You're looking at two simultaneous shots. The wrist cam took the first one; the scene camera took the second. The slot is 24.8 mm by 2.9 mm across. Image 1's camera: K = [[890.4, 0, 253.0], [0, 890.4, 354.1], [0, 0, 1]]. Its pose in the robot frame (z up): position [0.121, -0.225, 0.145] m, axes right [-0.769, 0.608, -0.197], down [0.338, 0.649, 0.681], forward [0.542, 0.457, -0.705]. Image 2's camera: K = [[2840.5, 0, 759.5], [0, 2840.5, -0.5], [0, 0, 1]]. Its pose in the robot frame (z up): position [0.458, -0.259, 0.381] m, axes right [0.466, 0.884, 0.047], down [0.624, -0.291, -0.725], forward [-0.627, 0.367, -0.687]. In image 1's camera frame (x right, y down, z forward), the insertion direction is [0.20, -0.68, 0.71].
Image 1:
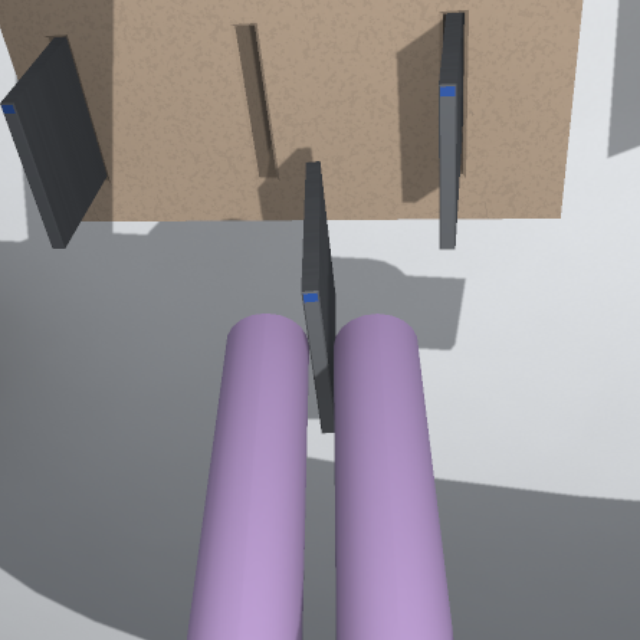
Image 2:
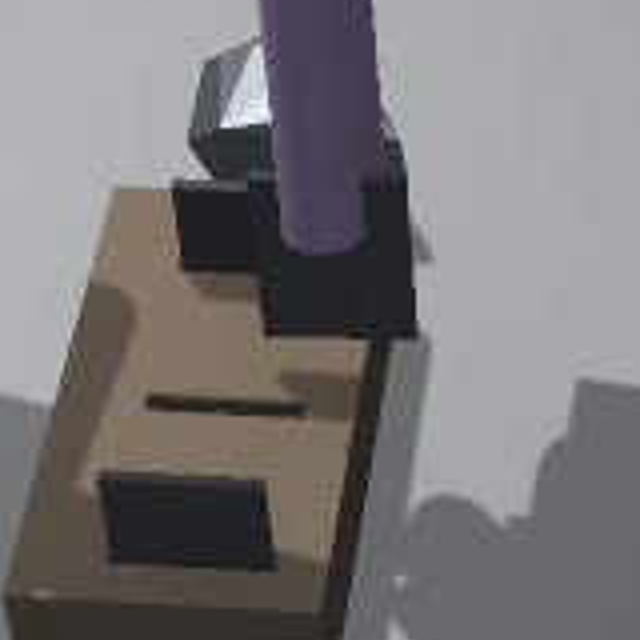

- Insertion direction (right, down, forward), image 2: [-0.05, 0.73, 0.69]
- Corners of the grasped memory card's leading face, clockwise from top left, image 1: [305, 161], [320, 160], [335, 292], [322, 293]
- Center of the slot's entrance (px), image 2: [226, 405]
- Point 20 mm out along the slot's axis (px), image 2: [215, 322]
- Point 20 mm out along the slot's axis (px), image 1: [227, 180]
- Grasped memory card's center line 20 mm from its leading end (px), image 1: [320, 310]
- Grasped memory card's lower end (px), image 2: [341, 335]
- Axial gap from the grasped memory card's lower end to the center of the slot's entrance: 7.4 mm
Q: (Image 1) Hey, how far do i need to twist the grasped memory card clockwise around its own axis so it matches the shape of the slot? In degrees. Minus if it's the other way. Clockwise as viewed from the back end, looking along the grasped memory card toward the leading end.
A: 1
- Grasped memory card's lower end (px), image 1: [321, 230]
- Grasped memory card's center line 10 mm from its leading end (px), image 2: [336, 286]
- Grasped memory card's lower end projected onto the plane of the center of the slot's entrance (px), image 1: [328, 203]
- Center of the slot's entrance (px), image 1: [256, 108]
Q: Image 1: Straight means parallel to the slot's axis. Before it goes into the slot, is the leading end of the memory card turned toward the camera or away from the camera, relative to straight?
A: away
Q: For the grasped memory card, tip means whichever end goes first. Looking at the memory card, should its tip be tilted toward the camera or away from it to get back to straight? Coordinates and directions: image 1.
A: toward
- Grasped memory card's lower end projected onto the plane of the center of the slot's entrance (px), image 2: [343, 365]
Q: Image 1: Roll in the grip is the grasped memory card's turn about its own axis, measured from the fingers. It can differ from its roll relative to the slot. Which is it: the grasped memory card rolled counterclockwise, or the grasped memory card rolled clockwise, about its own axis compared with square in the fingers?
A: Counterclockwise
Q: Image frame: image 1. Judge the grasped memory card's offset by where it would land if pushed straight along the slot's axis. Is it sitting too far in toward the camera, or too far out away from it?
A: Too far out away from it
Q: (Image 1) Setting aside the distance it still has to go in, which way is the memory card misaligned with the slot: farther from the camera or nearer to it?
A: Farther
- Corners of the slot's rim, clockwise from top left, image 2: [148, 393], [306, 402], [303, 417], [145, 408]
